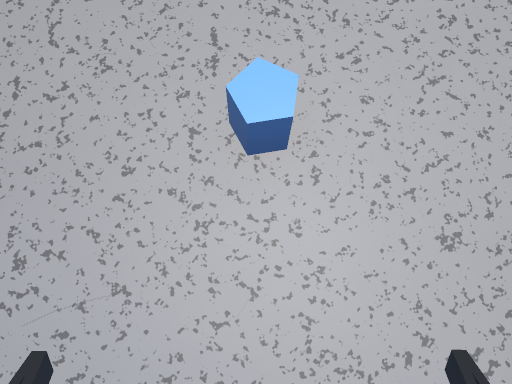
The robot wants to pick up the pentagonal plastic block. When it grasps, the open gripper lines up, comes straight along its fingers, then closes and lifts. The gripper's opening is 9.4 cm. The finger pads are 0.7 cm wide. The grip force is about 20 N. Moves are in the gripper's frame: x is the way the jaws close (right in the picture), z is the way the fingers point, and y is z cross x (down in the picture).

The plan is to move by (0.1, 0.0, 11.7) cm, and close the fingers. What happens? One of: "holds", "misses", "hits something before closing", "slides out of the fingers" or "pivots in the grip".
misses
